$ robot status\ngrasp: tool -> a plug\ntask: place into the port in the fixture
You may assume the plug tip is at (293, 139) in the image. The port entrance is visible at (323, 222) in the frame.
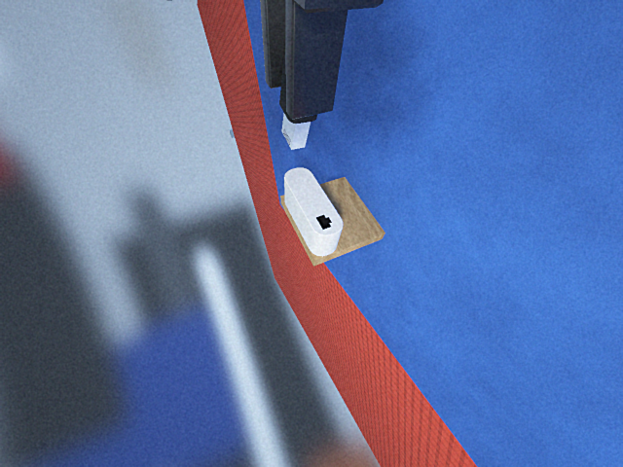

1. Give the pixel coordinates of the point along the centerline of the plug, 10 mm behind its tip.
(296, 121)
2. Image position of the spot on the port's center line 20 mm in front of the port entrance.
(326, 204)
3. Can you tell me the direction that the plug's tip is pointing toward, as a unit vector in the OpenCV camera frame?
[-0.19, 0.46, 0.87]
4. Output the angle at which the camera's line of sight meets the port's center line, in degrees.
37°
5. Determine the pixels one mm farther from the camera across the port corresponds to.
1.1
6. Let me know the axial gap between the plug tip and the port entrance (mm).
80.1 mm
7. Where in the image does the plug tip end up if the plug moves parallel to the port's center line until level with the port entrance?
(291, 235)
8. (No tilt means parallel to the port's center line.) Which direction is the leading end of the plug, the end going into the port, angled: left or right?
left
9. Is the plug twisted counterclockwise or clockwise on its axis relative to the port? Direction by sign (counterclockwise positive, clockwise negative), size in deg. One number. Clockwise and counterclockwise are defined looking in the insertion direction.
0
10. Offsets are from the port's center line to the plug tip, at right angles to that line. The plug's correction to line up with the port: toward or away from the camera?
Away
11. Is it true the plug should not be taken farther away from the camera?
No
